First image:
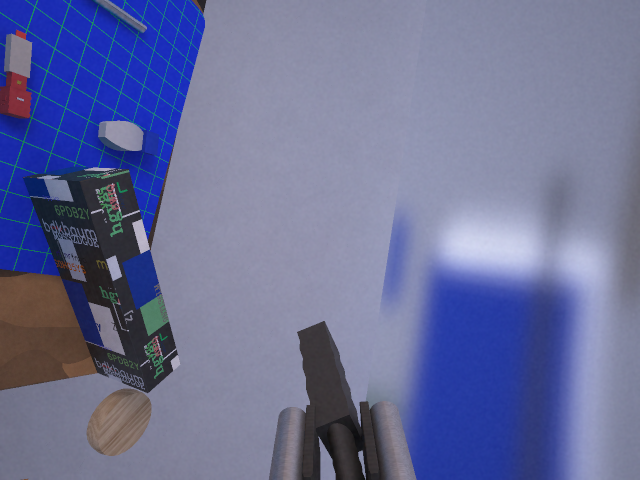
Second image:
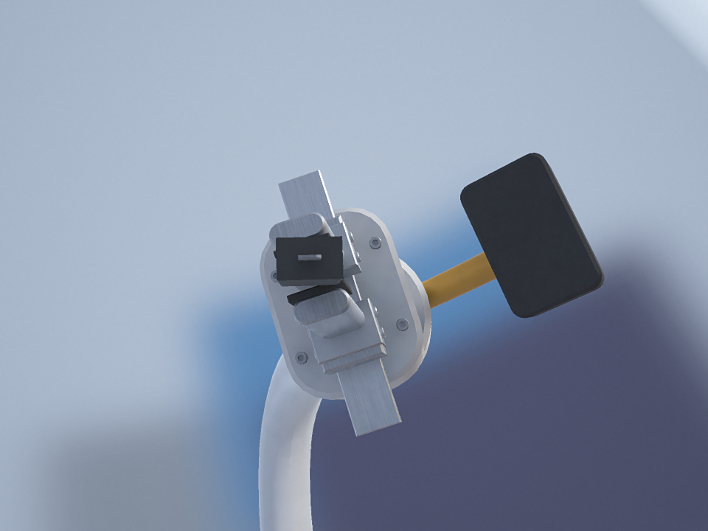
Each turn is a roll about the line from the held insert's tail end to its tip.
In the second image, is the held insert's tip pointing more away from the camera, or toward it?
Toward

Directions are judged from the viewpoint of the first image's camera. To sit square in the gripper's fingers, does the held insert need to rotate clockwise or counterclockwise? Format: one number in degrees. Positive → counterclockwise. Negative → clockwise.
-15

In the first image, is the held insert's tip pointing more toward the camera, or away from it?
Away

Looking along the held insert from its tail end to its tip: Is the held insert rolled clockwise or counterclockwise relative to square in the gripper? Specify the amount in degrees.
Counterclockwise, 15°

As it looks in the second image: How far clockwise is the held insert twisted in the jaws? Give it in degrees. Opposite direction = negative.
15
